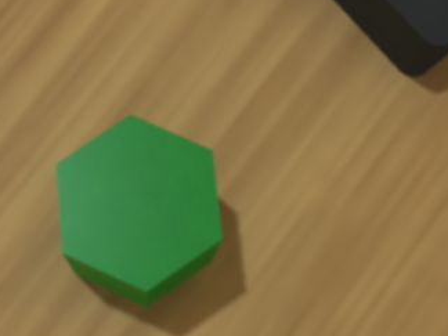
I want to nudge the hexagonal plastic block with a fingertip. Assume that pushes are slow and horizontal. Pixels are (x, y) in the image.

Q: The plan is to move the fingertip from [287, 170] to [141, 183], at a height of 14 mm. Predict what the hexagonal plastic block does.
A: It slides, and turns counterclockwise by about 30° (seen from above).
